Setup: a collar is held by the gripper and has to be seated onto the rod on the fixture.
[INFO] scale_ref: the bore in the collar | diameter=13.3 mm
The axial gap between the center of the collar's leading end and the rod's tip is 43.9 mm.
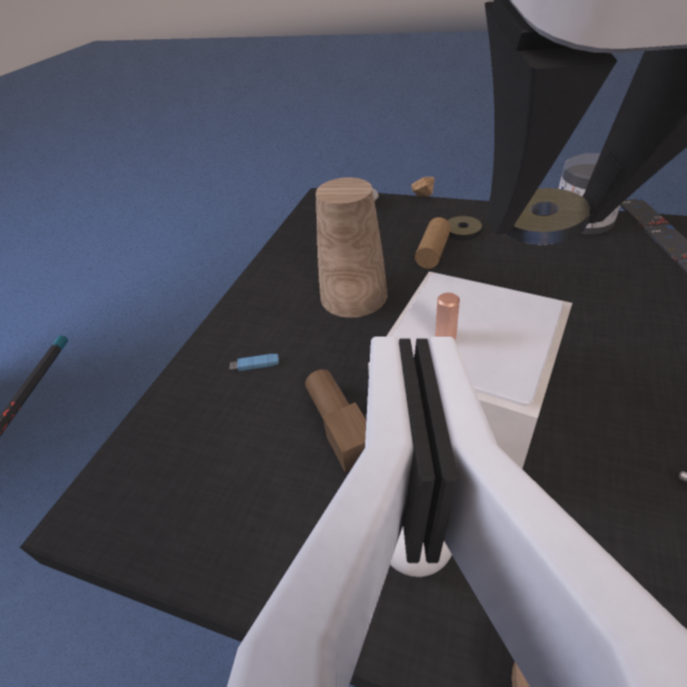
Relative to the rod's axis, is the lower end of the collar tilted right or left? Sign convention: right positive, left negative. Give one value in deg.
6

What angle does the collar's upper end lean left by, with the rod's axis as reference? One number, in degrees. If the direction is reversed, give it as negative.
6

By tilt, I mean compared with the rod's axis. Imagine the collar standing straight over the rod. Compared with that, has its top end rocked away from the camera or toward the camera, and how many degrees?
Toward the camera, 3 degrees.

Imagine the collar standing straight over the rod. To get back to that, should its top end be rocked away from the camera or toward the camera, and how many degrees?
Away from the camera, 3 degrees.

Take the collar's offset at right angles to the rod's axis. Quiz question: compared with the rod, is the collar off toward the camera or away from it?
Away from it

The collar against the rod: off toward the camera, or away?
away
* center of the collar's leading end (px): (543, 221)
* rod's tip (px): (448, 298)
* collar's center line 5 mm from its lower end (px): (544, 212)
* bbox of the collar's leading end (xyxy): [501, 200, 587, 245]
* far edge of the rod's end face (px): (449, 292)
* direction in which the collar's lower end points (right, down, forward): [0.20, 0.70, 0.68]
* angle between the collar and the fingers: 19°
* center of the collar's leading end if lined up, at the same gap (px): (453, 229)
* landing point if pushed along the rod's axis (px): (528, 291)
